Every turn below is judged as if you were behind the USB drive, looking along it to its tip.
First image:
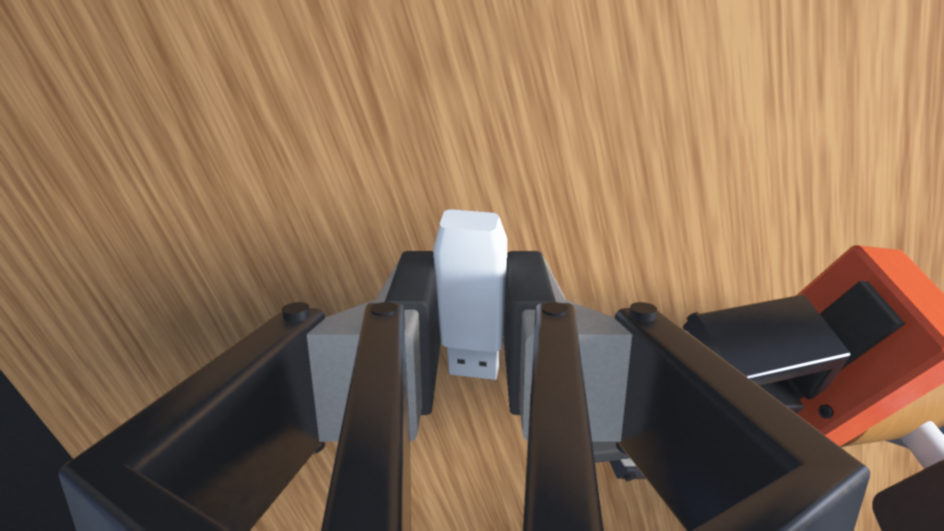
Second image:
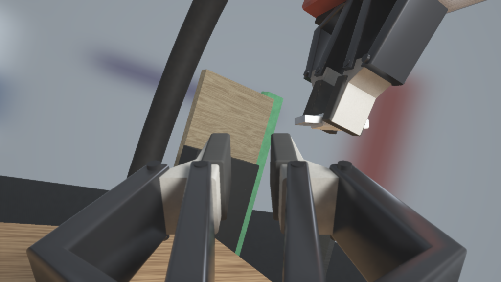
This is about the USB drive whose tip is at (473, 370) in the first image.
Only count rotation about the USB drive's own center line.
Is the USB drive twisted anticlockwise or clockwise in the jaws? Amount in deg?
Clockwise, 9°
